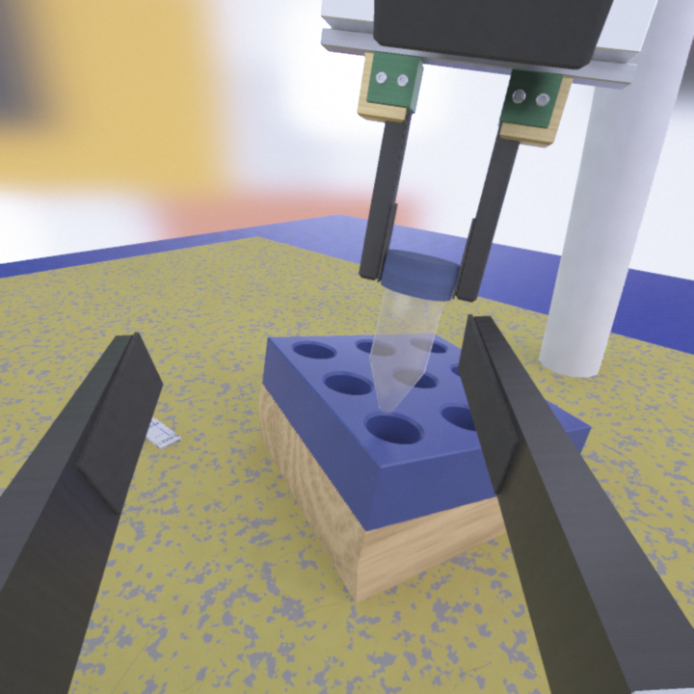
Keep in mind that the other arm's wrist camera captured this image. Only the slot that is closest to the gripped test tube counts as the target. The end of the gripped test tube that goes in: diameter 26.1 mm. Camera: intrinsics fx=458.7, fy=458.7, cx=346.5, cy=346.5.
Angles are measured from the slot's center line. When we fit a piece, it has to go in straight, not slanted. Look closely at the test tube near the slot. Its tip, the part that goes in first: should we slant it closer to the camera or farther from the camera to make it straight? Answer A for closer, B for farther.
B
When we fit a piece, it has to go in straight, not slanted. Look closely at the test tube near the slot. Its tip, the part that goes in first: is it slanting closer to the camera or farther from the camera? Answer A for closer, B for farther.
A
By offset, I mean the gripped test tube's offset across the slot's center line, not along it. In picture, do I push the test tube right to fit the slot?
Yes
